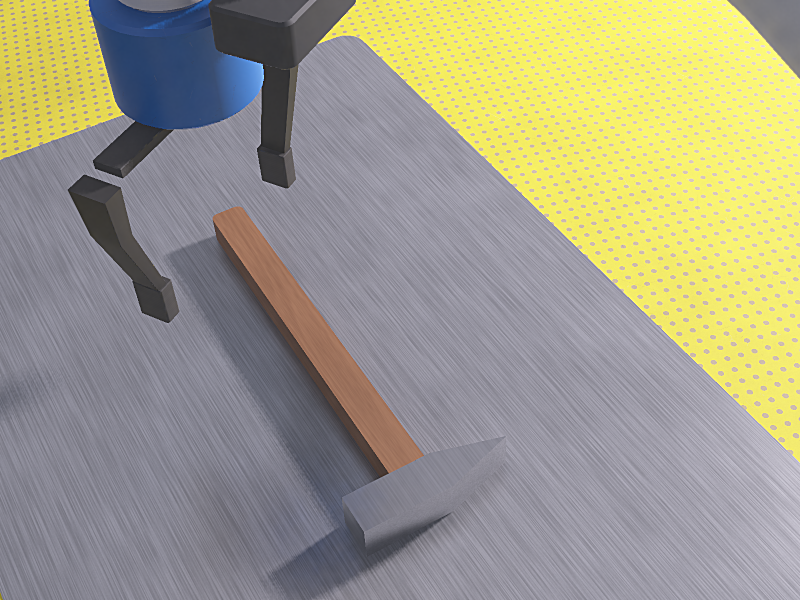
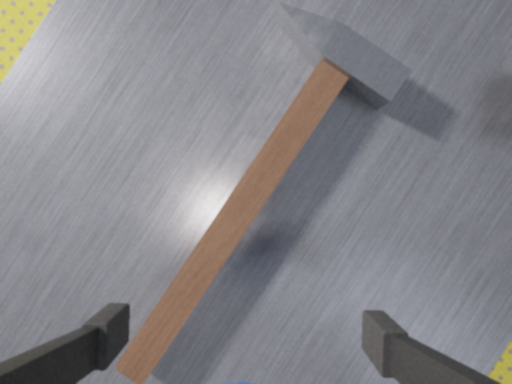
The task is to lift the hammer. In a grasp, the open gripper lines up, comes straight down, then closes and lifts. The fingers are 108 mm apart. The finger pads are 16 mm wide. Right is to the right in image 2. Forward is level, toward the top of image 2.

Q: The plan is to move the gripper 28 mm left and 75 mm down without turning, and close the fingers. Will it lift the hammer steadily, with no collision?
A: No

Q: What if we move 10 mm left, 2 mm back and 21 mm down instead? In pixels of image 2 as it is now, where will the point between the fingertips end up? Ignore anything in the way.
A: (228, 314)

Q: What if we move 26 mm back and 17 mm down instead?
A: (246, 363)

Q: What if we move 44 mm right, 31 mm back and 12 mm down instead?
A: (334, 376)

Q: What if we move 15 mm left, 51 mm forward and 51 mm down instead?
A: (223, 210)
